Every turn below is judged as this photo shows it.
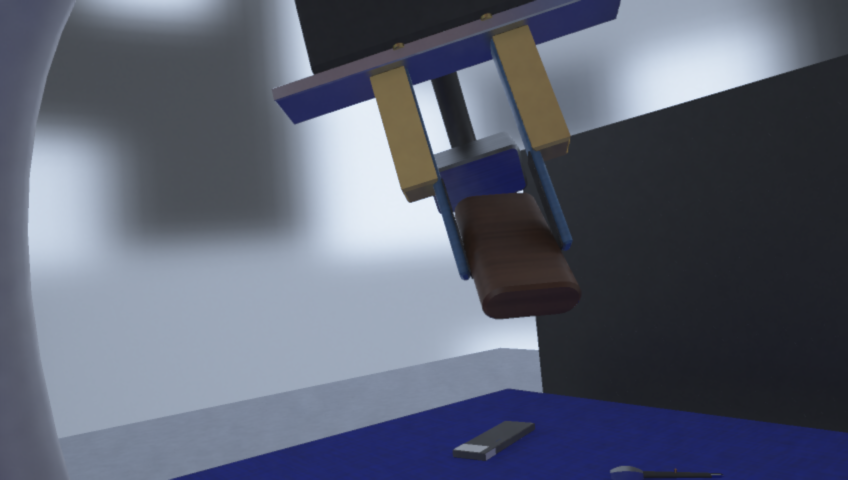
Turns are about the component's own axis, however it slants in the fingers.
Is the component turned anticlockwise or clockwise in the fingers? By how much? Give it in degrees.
Clockwise, 15 degrees
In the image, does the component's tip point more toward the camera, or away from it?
Toward
